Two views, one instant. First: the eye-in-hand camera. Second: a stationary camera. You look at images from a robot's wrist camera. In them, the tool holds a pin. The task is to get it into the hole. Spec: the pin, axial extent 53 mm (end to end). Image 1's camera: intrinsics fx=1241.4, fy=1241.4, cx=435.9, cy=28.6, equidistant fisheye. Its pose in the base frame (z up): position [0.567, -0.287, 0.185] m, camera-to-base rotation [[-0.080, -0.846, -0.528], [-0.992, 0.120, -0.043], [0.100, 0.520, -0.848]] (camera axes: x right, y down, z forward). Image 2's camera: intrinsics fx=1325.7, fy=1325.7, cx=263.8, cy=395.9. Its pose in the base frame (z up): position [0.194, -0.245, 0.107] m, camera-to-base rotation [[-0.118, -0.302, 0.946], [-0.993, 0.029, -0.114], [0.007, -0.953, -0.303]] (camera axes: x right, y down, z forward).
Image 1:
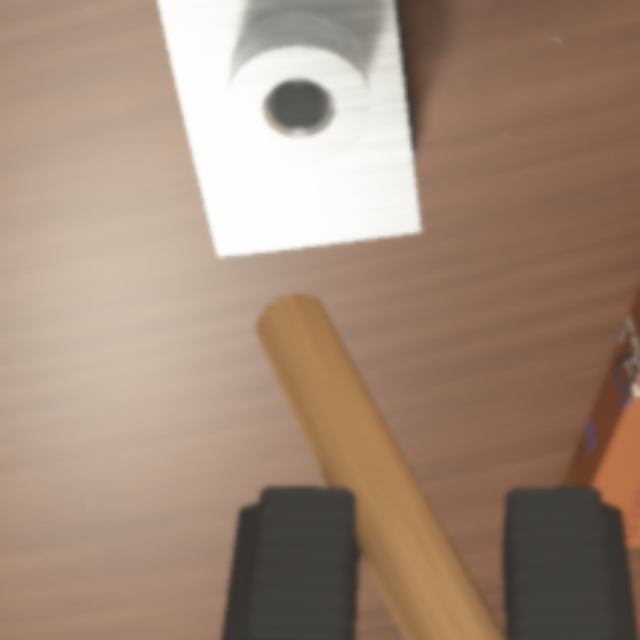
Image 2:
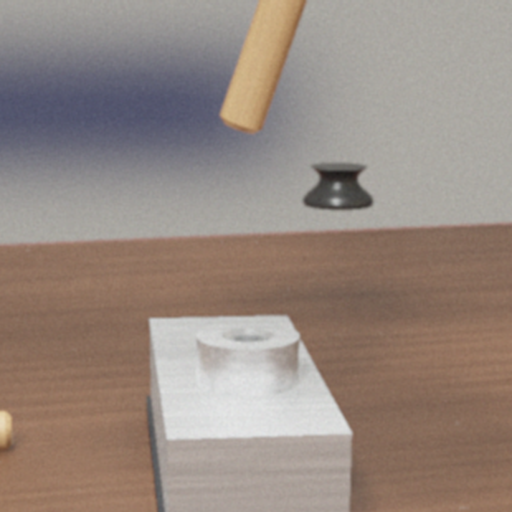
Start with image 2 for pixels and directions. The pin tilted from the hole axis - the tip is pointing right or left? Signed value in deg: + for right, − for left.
-19.1

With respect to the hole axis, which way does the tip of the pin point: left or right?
left

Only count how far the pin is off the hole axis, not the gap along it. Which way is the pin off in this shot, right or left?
It's off to the left.

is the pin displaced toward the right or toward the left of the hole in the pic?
toward the left

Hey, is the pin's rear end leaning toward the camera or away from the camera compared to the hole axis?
toward

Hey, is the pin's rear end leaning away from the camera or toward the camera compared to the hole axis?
toward

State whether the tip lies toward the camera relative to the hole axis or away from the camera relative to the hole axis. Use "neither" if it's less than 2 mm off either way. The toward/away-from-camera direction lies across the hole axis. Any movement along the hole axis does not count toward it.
neither
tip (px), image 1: [286, 314]
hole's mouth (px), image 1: [298, 109]
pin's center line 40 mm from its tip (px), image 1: [423, 580]
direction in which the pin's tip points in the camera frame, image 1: [-0.42, -0.53, 0.74]
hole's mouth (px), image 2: [248, 335]
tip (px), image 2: [239, 127]
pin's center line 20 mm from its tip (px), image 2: [272, 30]
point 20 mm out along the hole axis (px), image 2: [248, 241]
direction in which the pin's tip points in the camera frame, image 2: [-0.33, 0.88, 0.33]
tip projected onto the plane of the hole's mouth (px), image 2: [238, 335]
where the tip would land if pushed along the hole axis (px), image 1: [285, 109]
